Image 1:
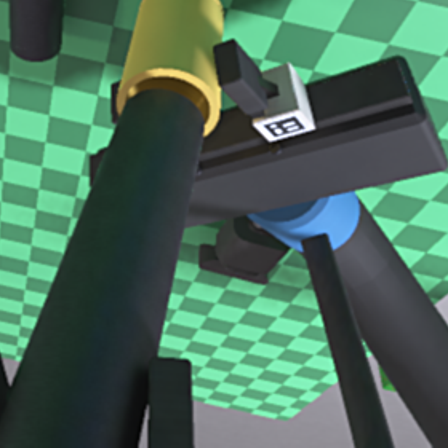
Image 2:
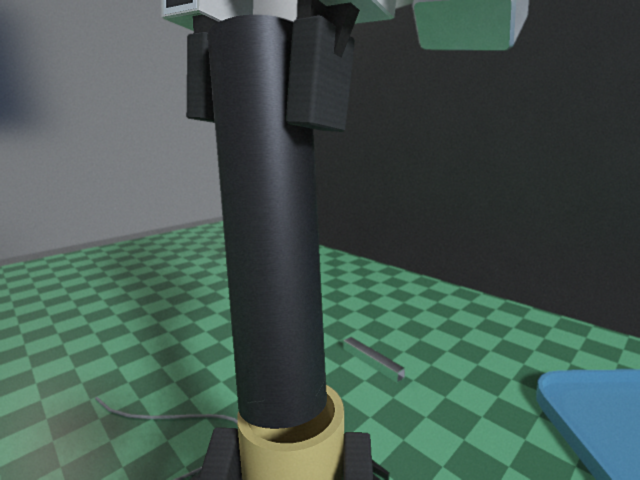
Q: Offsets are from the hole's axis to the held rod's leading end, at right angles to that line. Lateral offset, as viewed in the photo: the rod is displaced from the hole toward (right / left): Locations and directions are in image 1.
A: Left

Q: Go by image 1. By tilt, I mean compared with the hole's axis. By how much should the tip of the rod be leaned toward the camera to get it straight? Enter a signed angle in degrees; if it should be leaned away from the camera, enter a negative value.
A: 4°

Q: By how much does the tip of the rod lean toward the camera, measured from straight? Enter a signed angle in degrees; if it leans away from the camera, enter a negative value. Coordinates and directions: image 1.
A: -4°

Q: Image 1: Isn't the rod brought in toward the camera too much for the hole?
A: No

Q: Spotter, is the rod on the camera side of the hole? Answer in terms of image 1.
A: No

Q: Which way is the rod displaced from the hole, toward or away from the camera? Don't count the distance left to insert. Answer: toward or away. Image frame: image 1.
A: away

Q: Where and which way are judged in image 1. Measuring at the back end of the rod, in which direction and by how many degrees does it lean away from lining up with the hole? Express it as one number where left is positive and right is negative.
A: +5°

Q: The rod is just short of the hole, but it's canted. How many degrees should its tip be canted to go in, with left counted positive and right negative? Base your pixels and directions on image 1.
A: +5°

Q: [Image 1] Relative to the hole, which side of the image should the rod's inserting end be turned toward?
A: Left
